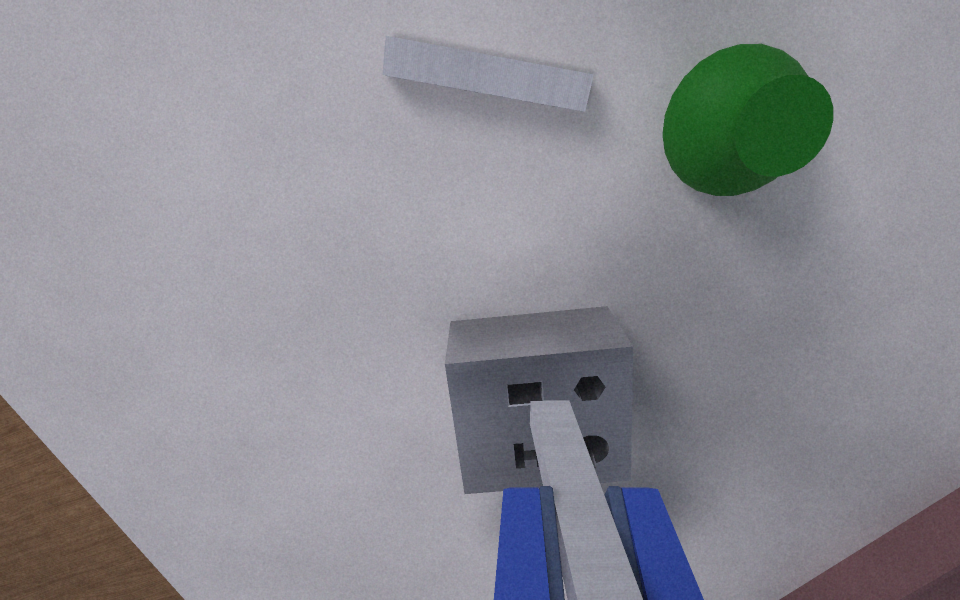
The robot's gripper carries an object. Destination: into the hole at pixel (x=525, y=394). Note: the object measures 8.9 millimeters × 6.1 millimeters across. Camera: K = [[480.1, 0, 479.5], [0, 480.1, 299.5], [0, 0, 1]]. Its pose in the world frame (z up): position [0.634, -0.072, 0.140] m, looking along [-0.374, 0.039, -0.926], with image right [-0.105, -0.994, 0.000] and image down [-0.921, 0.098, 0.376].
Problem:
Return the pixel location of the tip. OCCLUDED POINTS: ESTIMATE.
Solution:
(549, 411)
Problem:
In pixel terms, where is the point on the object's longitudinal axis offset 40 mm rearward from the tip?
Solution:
(592, 561)
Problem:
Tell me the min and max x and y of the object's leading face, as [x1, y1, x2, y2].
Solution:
[529, 400, 569, 423]
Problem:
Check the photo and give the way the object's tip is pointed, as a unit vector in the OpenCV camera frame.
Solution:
[-0.03, -0.36, 0.93]
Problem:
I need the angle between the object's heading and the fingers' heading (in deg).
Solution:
25 degrees
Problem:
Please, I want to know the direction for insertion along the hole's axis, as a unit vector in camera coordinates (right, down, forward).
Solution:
[0.00, -0.38, 0.93]
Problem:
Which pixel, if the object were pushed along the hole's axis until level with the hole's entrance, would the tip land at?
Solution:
(539, 369)
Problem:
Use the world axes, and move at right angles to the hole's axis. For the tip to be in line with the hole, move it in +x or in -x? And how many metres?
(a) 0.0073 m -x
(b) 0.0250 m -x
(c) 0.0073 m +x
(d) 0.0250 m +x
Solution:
a
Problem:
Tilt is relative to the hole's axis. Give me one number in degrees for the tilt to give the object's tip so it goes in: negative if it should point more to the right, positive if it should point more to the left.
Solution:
-2°
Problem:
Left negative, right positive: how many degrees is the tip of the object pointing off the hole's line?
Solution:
-2°
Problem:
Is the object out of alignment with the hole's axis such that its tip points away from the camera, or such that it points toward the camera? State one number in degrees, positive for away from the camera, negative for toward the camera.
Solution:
1
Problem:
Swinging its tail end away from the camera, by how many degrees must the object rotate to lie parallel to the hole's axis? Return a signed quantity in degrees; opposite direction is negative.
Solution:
1
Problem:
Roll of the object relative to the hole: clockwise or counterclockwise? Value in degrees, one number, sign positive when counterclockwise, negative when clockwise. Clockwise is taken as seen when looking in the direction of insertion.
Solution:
-6
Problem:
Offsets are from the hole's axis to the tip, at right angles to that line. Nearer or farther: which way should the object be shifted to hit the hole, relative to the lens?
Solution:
Farther
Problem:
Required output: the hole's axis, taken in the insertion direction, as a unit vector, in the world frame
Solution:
[0.00, 0.00, -1.00]
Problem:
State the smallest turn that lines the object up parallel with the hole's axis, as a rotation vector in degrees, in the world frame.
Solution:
[-2, -1, 0]
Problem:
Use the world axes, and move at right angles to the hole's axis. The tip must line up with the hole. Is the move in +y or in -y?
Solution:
+y
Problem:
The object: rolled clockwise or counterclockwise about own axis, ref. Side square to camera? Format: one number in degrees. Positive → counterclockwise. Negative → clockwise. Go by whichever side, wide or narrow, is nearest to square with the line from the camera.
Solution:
-17
